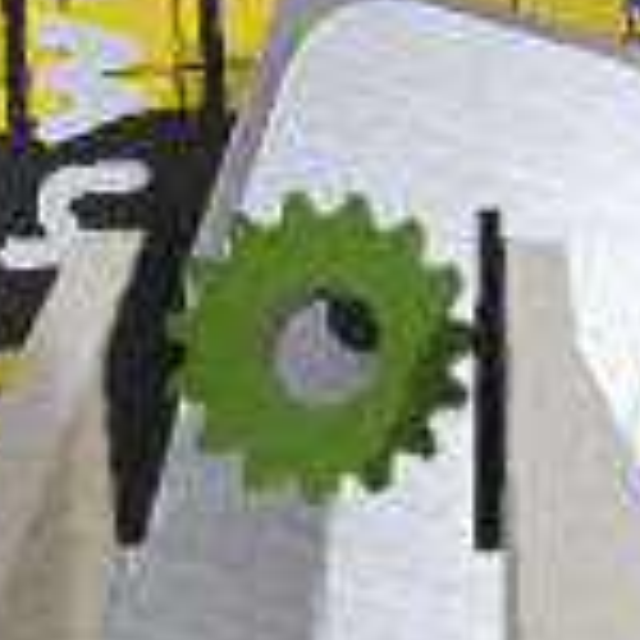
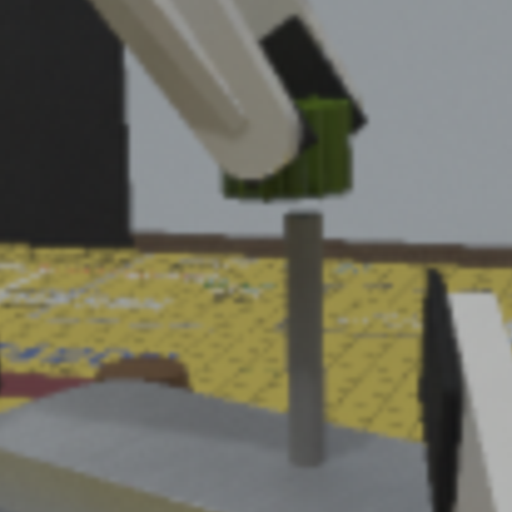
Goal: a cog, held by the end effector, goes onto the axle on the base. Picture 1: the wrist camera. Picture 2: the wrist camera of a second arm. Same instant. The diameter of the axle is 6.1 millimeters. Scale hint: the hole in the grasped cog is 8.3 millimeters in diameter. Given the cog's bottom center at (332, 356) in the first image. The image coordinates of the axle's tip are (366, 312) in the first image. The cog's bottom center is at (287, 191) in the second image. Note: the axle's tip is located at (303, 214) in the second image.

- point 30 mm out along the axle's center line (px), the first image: (341, 265)
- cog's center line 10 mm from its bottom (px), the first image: (324, 348)
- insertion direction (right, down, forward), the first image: [-0.01, 0.14, 0.99]
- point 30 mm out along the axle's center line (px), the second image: (300, 22)
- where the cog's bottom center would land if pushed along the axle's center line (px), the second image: (287, 210)
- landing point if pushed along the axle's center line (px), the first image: (335, 359)
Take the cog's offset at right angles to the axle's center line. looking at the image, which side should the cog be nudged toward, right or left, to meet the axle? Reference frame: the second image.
right
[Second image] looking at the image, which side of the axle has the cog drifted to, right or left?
left
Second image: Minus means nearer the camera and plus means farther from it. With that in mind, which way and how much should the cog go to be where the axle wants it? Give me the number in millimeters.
-3.4 mm
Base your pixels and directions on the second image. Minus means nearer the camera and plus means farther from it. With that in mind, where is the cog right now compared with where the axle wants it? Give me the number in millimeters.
+3.4 mm
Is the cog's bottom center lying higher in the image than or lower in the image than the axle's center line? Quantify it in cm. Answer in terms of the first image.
lower, 0.36 cm
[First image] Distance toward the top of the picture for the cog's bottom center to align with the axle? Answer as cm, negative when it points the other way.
0.36
